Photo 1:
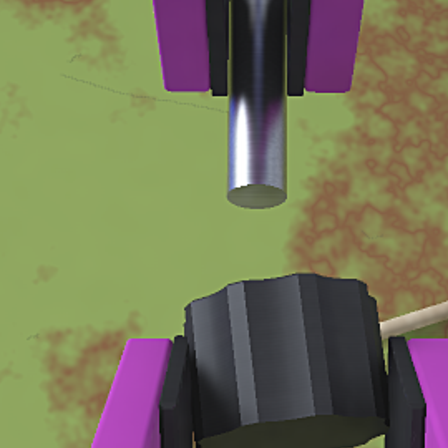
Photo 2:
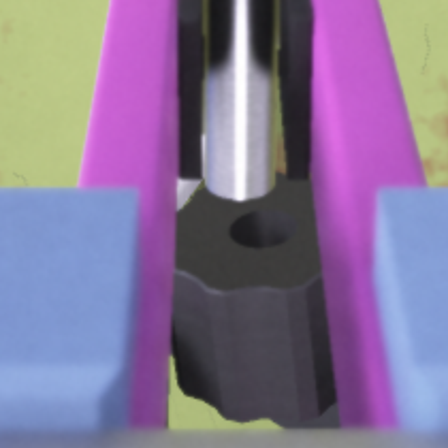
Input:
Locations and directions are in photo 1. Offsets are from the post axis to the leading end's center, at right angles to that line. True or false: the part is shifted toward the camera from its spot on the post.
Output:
False

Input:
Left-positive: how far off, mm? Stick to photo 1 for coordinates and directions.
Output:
-2.5 mm

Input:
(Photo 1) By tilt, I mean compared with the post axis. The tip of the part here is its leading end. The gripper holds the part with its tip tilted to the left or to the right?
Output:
The tip is tilted to the left.

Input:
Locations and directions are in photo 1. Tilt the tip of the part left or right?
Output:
Right
